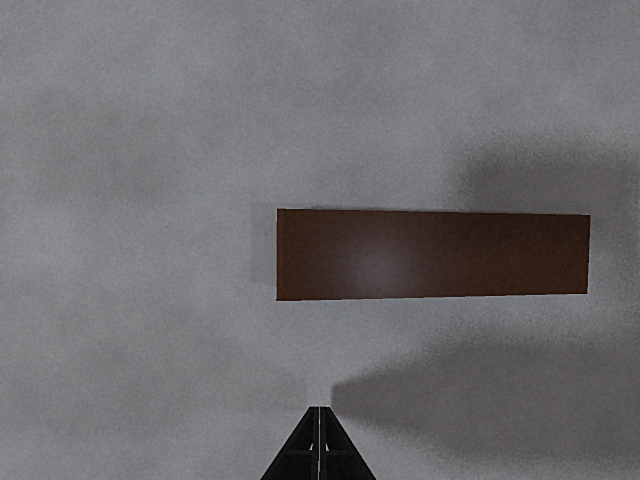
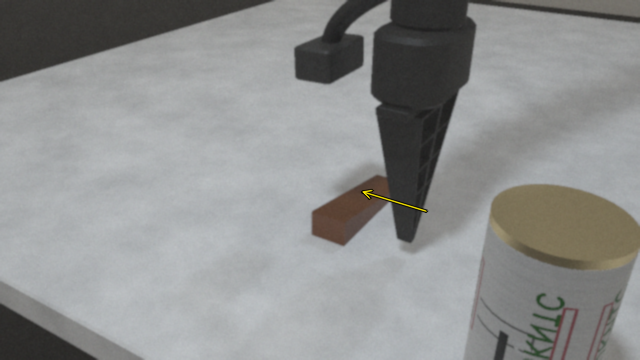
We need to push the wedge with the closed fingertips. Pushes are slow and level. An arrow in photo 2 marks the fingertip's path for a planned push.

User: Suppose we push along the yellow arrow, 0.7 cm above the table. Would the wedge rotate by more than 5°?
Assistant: Yes
